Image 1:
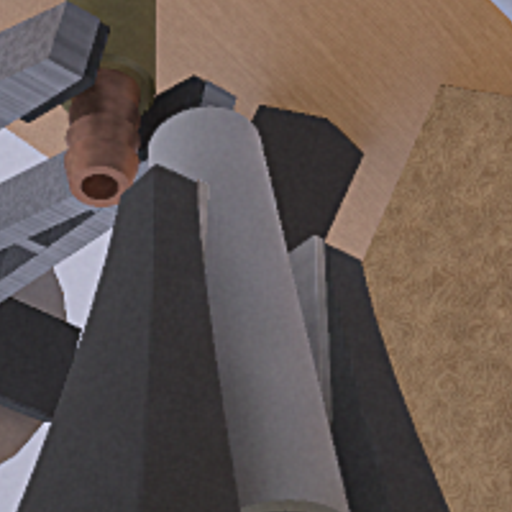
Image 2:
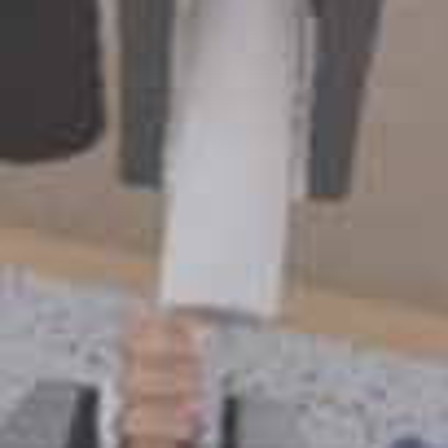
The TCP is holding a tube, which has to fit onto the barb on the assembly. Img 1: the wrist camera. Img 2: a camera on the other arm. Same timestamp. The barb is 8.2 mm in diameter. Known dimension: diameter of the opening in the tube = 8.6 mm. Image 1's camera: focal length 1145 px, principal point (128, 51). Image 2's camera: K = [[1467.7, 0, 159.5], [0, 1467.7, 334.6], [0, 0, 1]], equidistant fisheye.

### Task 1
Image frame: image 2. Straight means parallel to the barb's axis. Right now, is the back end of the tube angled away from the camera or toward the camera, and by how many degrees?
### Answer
Away from the camera, 6 degrees
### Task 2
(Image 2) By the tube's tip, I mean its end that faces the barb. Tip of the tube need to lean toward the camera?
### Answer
No
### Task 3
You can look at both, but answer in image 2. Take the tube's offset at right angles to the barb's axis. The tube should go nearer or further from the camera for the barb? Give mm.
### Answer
Nearer, 11.6 mm.
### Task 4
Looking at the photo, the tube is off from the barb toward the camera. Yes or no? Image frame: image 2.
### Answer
No
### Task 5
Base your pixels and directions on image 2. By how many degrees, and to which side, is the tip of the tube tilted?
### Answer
2° to the left
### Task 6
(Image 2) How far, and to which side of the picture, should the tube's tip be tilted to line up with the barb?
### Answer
2° to the right
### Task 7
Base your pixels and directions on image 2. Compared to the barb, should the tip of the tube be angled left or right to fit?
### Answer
Right.
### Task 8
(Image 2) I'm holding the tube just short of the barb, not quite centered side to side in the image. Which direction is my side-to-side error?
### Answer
Rightward.
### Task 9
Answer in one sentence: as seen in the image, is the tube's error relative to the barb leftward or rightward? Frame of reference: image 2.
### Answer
Its error is rightward.
